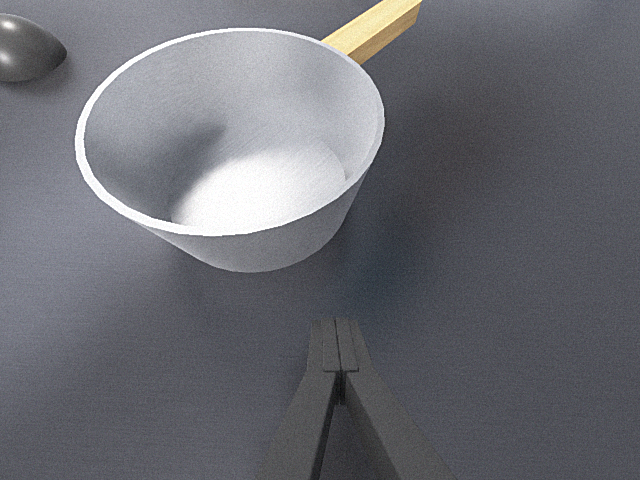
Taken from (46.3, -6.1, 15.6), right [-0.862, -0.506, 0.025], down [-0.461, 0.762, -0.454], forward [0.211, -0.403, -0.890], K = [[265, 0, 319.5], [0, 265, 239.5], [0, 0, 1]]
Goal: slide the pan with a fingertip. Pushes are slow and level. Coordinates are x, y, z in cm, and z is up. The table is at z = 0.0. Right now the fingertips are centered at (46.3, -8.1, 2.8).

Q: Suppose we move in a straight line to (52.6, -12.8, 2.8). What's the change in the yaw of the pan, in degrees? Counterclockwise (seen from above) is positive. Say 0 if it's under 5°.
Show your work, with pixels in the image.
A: The push goes from (334, 332) to (278, 201).
In the image, it goes mostly up.
The center of mass is at (259, 157). Projected to the push's height, it's at (258, 153).
The push's line passes through the center of mass.
Pushing up, through the center of mass, slides it with almost no turn.
Answer: 0

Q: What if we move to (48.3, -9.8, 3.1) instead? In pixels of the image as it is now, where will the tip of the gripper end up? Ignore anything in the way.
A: (315, 280)

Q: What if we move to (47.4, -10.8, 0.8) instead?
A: (337, 286)

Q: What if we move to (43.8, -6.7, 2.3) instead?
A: (368, 394)
